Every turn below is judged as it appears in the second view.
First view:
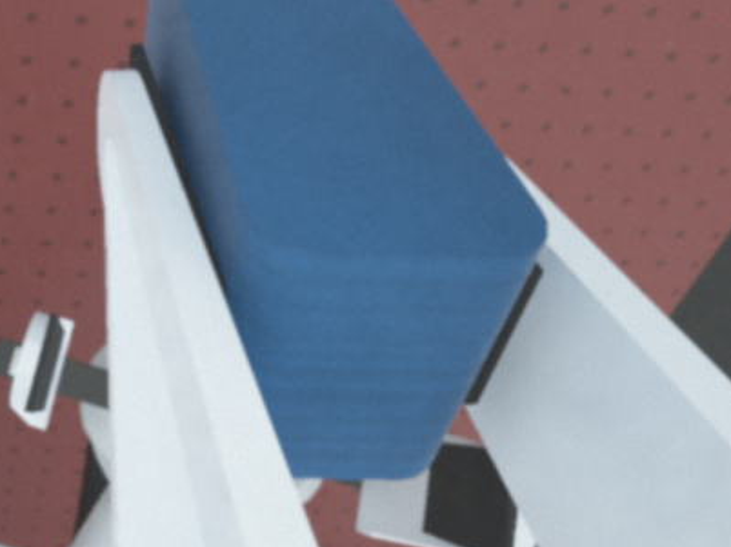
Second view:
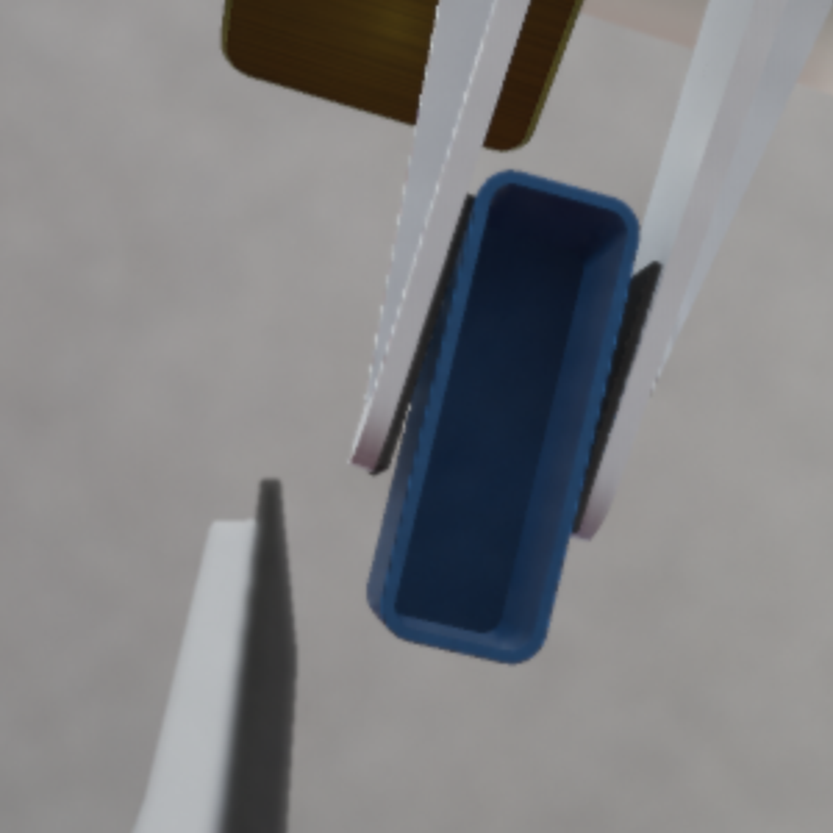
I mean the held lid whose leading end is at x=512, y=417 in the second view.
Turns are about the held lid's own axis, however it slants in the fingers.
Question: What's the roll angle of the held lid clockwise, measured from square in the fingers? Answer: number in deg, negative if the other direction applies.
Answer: -4

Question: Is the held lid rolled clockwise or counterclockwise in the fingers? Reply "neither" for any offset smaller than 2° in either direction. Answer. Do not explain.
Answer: counterclockwise
